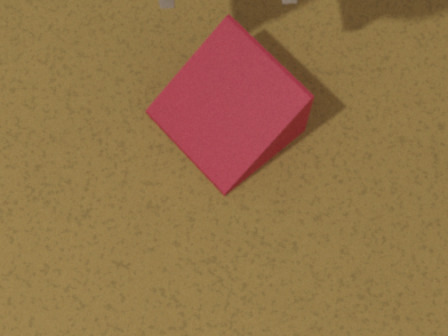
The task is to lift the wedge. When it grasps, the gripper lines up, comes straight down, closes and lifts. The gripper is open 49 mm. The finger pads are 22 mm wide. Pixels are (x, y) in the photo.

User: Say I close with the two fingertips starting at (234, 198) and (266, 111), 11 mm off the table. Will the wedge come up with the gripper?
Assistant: No.
